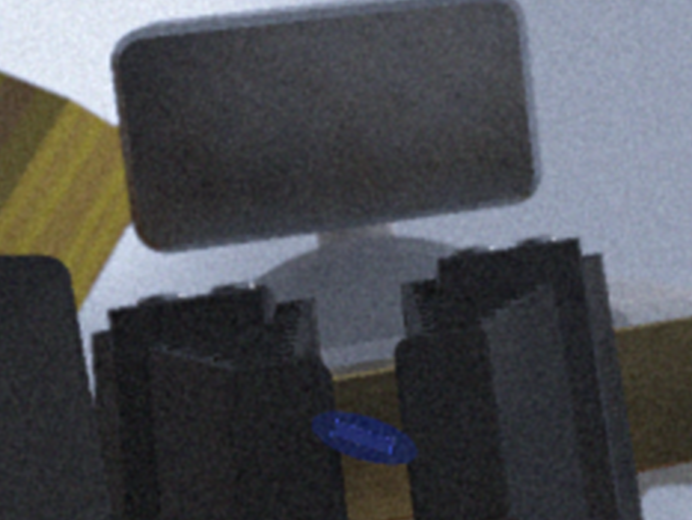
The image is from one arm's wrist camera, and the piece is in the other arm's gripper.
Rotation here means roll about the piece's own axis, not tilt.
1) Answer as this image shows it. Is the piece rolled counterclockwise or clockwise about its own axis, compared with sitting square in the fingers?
Clockwise

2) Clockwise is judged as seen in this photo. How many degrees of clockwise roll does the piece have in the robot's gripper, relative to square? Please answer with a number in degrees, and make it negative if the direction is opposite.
28
